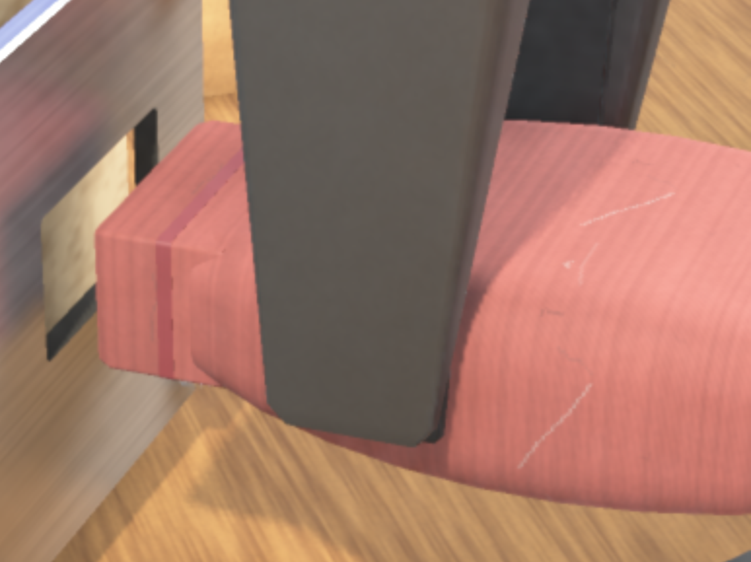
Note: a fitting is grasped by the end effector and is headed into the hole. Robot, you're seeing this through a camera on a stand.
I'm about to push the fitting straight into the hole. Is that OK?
Yes. It's lined up and straight, so guide it straight in.
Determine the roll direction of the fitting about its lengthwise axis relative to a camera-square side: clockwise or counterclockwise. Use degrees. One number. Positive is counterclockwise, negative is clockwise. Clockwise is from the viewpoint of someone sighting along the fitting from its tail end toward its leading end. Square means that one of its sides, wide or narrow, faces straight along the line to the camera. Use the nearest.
+28
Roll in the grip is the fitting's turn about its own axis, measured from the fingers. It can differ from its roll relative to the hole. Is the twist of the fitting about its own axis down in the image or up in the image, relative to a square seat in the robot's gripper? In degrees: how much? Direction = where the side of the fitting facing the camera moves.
13 deg down
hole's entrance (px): [103, 231]
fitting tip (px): [149, 239]
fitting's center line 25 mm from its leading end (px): [400, 279]
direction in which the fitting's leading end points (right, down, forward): [-0.90, -0.18, 0.40]
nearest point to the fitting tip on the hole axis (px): [150, 239]
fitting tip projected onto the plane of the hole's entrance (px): [103, 231]
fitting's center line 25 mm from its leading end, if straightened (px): [399, 279]
